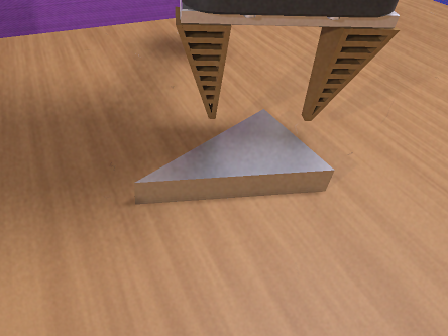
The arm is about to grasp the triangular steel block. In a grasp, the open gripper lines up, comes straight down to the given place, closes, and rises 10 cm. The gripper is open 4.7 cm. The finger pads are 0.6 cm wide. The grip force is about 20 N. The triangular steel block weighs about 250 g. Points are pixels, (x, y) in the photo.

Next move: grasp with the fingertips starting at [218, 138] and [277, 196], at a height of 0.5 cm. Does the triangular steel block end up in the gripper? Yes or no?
Yes
